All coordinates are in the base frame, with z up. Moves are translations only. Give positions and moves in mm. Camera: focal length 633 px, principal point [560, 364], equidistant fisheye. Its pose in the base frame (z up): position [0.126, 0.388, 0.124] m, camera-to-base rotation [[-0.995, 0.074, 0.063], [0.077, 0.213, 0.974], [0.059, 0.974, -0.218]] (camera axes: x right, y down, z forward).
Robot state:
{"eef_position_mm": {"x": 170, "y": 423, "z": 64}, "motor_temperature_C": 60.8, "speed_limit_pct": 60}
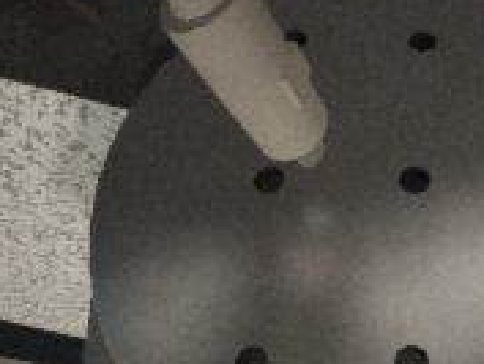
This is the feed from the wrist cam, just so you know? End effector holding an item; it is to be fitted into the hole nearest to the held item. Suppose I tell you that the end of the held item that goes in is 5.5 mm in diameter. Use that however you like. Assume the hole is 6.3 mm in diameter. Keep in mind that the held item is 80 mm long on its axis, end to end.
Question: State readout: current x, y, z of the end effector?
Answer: {"x": 170, "y": 423, "z": 64}
